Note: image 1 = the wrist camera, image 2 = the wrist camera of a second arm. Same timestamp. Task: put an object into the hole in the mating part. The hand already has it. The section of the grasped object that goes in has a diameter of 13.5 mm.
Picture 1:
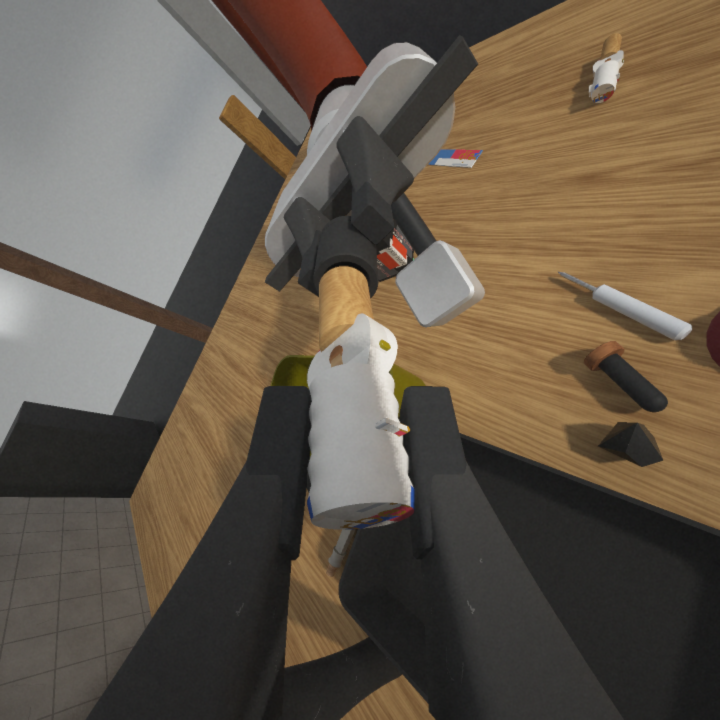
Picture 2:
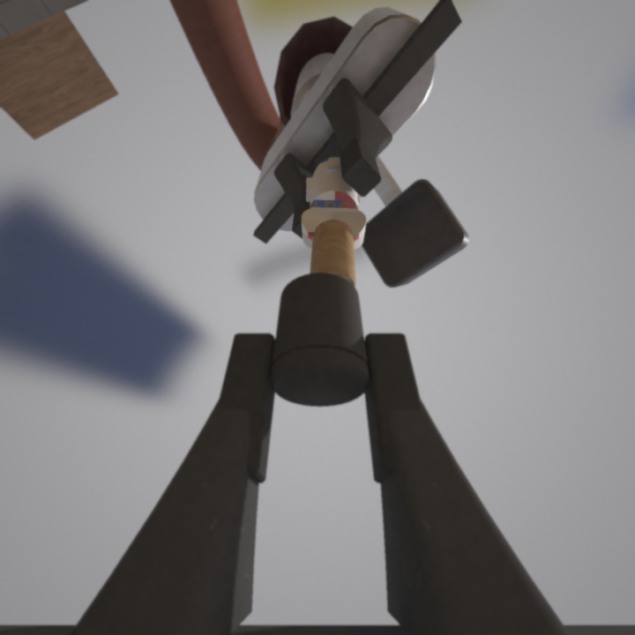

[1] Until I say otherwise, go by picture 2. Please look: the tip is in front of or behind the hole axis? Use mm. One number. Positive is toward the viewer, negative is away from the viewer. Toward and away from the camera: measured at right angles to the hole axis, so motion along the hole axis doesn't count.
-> -3.8
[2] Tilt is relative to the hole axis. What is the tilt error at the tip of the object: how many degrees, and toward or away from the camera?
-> 4° away from the camera
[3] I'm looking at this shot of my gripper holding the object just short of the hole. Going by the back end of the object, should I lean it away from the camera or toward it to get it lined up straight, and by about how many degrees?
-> Away from the camera, 4°
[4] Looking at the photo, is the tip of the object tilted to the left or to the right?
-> To the left.
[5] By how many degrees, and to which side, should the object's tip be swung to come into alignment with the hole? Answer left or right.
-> 2 degrees, right
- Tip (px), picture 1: (343, 286)
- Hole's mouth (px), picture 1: (346, 283)
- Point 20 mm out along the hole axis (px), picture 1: (344, 328)
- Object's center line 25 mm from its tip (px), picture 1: (349, 355)
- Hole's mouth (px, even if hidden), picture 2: (319, 301)
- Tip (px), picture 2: (332, 287)
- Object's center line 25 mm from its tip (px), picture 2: (333, 231)
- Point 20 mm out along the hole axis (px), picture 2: (319, 252)
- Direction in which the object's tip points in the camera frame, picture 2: [-0.04, 0.82, -0.57]
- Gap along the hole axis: 8.7 mm
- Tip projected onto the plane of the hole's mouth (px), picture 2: (333, 310)
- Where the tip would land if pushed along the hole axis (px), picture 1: (344, 268)
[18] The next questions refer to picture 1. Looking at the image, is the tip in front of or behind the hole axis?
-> In front
